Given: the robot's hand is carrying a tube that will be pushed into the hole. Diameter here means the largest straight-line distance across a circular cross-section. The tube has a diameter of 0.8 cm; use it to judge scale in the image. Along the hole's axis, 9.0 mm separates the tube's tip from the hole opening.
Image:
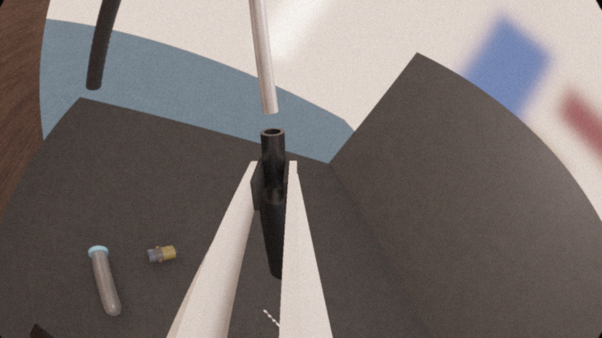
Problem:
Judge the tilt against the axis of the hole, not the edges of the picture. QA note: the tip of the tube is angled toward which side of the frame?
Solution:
Right

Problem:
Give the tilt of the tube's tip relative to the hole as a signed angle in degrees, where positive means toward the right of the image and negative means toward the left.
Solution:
+5°

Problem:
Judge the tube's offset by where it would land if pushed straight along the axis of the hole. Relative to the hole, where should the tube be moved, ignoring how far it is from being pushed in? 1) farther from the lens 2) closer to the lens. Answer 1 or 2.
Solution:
2

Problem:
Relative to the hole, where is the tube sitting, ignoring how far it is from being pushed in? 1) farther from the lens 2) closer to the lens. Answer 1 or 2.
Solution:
1

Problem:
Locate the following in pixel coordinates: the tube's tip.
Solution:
(270, 112)

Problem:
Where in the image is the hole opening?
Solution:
(272, 131)

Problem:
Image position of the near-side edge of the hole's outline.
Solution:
(272, 134)

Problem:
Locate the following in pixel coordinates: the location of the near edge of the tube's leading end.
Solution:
(270, 113)

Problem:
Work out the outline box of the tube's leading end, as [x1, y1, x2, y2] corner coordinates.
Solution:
[263, 110, 278, 114]

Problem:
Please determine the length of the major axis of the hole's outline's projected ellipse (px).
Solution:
17

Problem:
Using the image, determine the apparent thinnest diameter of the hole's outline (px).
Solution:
6

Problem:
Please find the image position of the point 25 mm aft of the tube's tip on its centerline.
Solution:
(264, 64)

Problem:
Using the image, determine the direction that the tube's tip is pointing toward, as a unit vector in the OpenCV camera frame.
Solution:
[0.09, 0.86, 0.49]

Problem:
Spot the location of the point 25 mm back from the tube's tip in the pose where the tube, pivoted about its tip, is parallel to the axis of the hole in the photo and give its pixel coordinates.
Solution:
(268, 64)

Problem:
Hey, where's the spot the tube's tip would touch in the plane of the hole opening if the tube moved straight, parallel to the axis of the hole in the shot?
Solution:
(271, 128)

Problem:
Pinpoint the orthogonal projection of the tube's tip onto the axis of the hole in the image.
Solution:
(271, 114)
